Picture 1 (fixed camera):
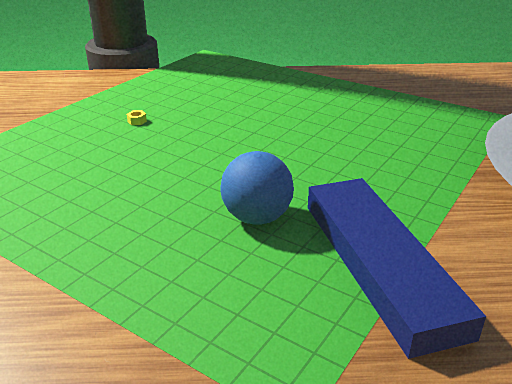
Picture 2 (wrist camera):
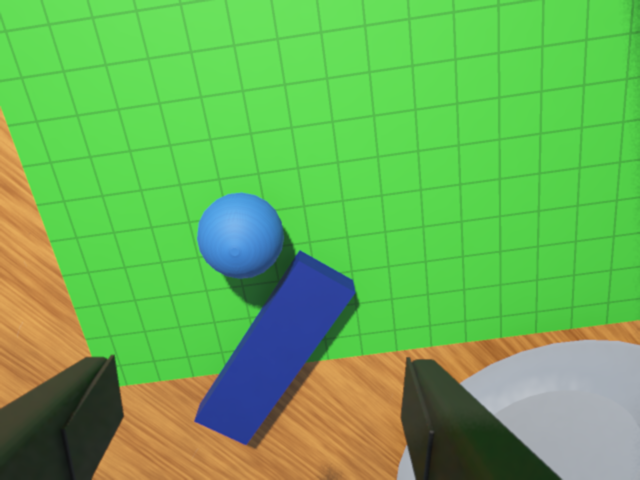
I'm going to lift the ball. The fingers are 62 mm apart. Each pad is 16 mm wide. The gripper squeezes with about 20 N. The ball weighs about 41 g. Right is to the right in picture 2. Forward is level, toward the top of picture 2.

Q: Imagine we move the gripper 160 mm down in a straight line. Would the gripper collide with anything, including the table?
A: No.
